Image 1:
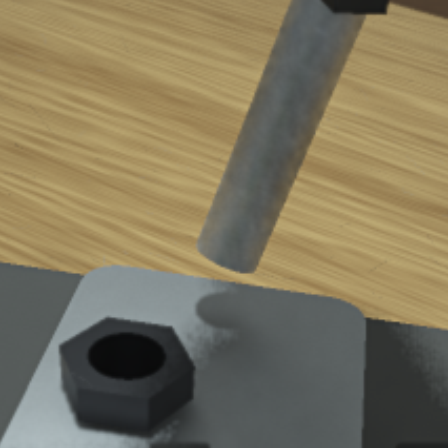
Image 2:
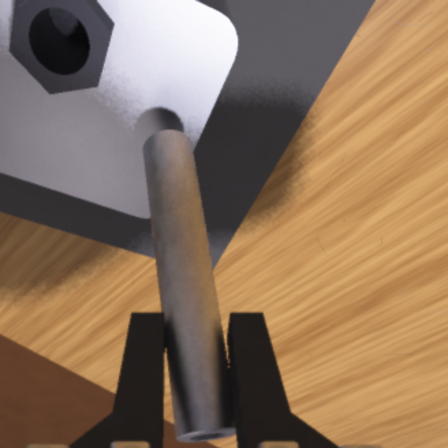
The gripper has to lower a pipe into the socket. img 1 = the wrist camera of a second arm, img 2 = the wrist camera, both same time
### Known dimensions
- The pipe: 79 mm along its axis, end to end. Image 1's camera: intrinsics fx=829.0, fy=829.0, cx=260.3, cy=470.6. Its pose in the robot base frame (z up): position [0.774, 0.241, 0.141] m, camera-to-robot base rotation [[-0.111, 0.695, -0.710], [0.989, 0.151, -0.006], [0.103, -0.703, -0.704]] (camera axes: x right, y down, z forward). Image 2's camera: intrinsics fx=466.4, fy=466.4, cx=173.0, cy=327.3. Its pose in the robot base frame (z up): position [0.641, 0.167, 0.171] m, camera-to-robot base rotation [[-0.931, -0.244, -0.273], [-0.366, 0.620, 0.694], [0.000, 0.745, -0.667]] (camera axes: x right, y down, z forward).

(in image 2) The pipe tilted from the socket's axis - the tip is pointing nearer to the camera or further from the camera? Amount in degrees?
Nearer, 18 degrees

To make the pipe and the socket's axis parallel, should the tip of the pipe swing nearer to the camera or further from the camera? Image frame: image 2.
Further

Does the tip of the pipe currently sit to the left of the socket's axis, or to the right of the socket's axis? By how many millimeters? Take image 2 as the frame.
Right, 31.7 mm

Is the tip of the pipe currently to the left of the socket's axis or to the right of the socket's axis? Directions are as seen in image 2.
Right

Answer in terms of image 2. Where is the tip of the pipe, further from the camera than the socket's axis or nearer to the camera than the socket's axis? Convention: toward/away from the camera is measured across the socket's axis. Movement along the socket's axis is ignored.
Further

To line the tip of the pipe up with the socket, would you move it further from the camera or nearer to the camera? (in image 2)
Nearer

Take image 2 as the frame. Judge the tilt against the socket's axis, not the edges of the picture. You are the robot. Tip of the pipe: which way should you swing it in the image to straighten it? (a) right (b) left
a

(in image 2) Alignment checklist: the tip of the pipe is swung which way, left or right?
left
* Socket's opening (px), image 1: (126, 355)
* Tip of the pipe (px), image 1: (226, 257)
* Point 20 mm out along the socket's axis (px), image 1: (125, 260)
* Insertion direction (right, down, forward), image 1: [-0.10, 0.70, 0.70]
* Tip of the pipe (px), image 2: (167, 148)
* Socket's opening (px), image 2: (59, 42)
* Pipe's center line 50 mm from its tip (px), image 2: (190, 314)
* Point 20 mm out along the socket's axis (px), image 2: (44, 74)
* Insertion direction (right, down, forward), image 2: [0.00, -0.75, 0.67]
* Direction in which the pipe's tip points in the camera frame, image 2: [-0.11, -0.92, 0.37]
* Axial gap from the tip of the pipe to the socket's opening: 3.8 mm
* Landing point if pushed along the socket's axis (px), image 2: (167, 142)
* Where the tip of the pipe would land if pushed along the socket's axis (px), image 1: (224, 273)

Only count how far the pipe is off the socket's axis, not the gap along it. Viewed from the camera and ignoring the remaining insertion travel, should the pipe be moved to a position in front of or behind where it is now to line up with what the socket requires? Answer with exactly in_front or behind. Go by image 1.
in_front

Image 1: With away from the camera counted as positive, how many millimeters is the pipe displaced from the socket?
30.5 mm
